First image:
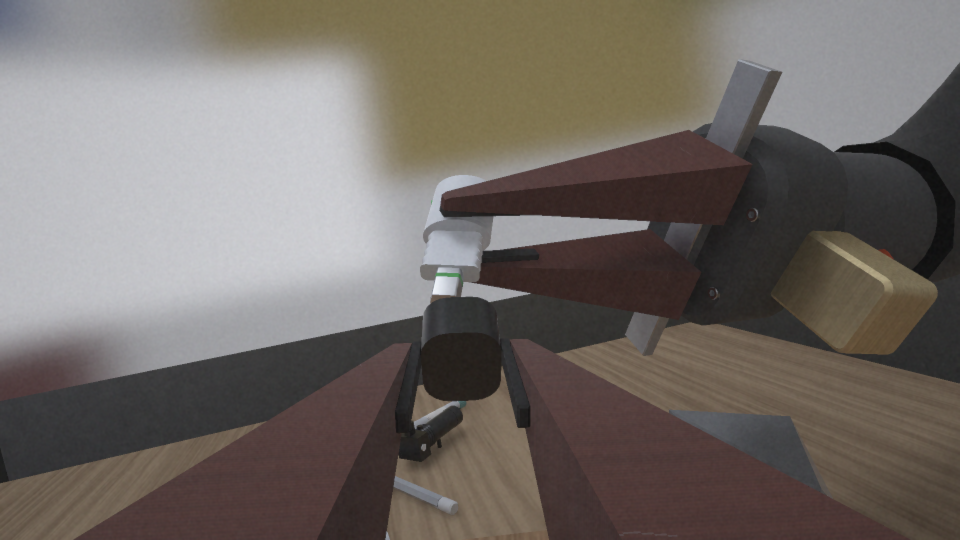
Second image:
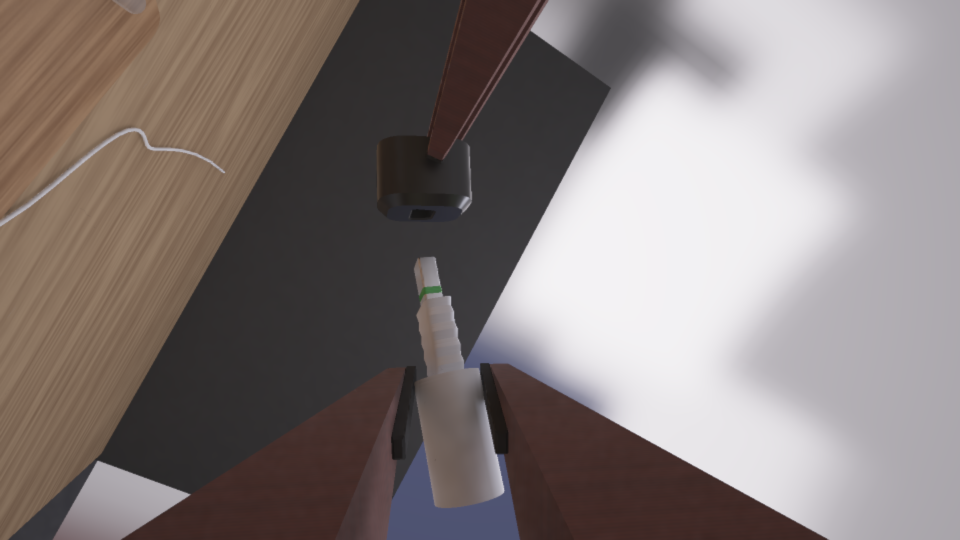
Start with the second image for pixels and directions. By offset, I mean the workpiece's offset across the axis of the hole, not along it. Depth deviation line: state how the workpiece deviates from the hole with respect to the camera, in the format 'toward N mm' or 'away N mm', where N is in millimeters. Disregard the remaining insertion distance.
away 3.6 mm
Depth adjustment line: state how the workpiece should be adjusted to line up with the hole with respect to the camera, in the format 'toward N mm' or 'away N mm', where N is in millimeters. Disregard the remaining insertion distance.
toward 3.6 mm
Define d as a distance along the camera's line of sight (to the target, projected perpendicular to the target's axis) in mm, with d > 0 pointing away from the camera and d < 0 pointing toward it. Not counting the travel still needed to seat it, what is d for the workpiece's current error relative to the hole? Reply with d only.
3.6
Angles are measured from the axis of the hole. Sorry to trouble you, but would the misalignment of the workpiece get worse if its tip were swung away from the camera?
Yes
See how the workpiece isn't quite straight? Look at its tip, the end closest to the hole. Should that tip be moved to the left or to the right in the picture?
Right
